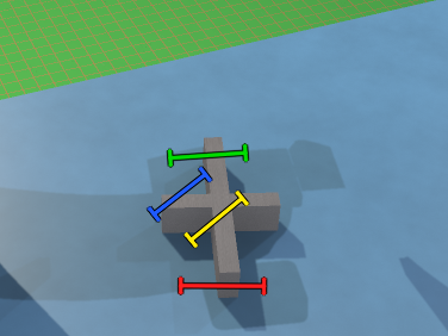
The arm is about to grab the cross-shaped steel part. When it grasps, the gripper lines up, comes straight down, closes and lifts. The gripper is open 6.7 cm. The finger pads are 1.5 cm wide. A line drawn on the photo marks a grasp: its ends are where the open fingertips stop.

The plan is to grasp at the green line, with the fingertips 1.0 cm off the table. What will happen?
It swings in the fingers, since they grip too far from its center of mass.
